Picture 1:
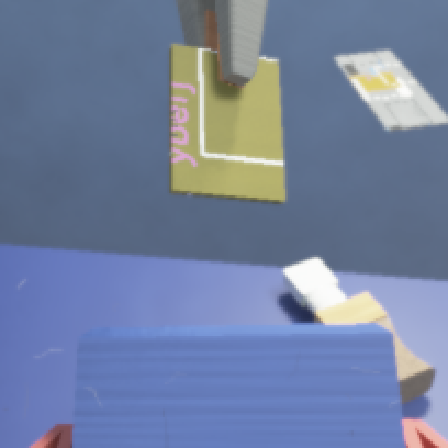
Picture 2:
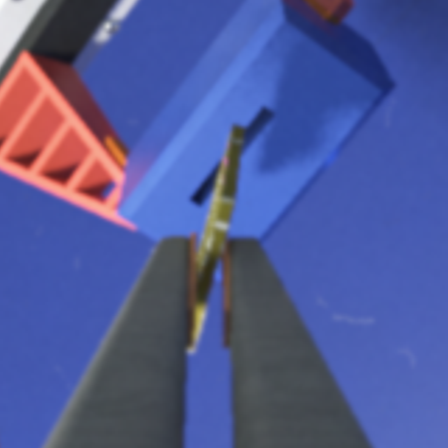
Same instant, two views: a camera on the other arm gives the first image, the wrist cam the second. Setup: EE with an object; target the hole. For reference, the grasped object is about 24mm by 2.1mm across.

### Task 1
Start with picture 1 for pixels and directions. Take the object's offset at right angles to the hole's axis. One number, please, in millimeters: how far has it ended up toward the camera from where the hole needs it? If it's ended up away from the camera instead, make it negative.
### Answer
+5 mm
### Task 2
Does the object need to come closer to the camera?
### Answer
No.
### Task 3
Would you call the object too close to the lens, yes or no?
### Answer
Yes
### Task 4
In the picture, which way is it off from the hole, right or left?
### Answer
left
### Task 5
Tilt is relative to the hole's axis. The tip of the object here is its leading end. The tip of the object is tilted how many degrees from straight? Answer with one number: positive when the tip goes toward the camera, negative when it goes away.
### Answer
-5.2°
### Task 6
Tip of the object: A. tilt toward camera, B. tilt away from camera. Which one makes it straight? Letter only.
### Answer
A
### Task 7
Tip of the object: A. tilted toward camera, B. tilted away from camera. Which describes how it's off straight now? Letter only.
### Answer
B
